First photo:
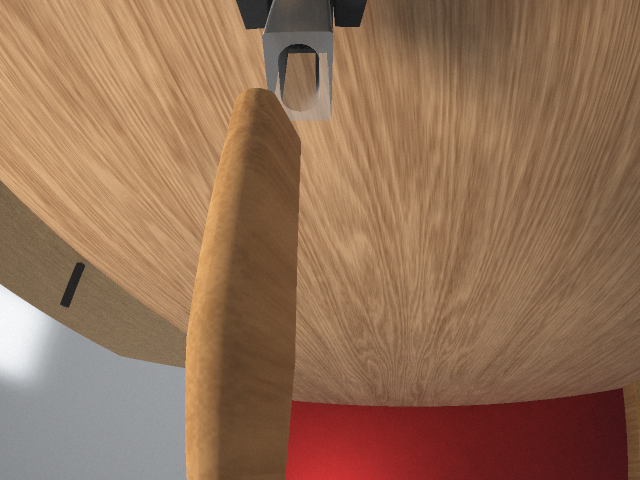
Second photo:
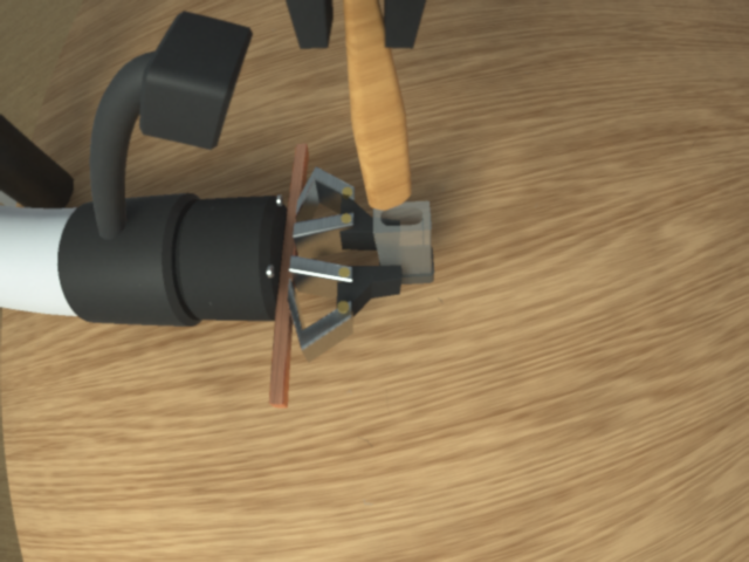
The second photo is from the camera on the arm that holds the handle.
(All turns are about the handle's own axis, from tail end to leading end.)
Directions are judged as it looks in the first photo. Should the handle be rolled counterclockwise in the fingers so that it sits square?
No
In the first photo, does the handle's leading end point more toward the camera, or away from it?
Away
